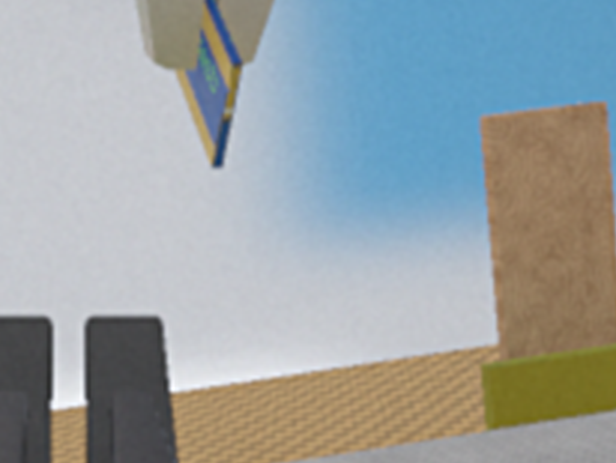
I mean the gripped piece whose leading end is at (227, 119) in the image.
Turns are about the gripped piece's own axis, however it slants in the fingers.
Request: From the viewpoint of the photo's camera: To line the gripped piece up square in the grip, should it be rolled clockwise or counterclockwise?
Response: Clockwise
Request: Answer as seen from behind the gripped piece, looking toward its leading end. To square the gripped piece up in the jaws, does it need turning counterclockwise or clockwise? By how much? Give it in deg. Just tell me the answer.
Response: Counterclockwise, 3.6°
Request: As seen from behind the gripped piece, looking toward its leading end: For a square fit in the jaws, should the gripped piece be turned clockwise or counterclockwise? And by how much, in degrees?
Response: Counterclockwise, 3.6°
